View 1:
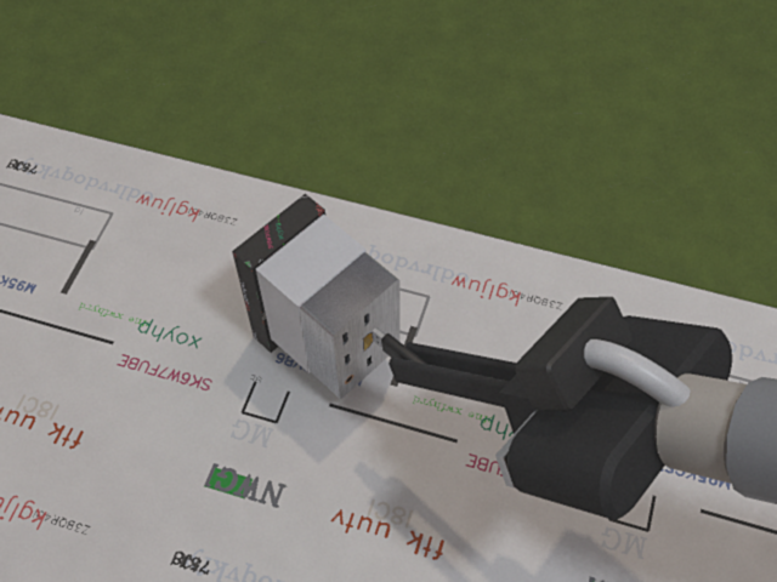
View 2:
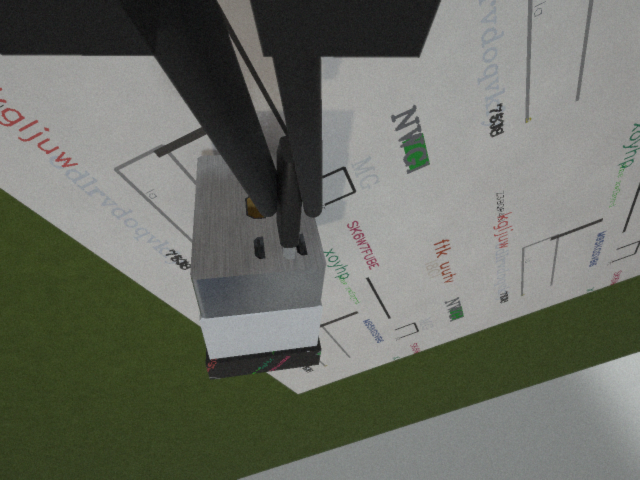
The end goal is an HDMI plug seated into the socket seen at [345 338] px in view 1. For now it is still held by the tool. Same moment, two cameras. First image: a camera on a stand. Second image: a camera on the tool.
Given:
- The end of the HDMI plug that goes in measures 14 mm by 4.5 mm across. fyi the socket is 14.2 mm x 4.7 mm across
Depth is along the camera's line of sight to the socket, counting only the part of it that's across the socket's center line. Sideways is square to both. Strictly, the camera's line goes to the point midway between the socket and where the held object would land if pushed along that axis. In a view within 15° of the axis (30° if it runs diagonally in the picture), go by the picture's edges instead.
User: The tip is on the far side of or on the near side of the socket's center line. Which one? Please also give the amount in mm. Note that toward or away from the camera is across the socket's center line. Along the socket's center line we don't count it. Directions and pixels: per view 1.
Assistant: Near side, 13.3 mm
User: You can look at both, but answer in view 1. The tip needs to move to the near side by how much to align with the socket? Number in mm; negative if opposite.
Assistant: -13.3
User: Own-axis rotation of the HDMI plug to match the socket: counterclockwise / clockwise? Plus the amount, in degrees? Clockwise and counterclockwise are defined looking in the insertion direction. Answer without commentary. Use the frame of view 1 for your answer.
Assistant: Clockwise, 1°
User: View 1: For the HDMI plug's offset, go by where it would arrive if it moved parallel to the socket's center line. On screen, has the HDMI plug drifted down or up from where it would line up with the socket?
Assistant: Up
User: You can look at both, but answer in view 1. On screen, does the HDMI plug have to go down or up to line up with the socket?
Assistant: Down
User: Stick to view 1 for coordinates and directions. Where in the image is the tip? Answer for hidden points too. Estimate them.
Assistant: [375, 333]
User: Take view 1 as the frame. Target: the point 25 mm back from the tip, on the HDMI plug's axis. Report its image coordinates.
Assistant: [404, 356]
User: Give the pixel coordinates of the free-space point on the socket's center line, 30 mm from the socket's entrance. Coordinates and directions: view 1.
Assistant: [378, 367]
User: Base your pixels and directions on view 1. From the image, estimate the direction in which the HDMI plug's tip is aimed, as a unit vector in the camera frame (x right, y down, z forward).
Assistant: [-0.71, -0.55, 0.44]
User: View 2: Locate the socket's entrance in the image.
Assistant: [300, 244]
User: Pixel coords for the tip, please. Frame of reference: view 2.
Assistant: [286, 245]
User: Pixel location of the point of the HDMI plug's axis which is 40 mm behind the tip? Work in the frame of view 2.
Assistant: [289, 171]
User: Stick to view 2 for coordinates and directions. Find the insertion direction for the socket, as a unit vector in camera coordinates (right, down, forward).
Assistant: [-0.08, 0.69, 0.72]
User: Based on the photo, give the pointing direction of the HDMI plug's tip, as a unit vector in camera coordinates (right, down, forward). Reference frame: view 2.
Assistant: [-0.09, 0.63, 0.77]
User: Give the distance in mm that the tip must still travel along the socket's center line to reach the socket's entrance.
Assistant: 18.7 mm
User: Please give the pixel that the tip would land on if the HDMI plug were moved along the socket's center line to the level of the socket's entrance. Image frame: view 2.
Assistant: [285, 274]
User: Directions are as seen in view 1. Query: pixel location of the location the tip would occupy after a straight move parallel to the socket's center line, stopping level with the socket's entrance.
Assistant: [354, 315]
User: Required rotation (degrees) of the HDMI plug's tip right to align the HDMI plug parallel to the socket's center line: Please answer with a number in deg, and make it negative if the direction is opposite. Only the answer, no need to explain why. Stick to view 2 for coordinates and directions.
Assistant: 1
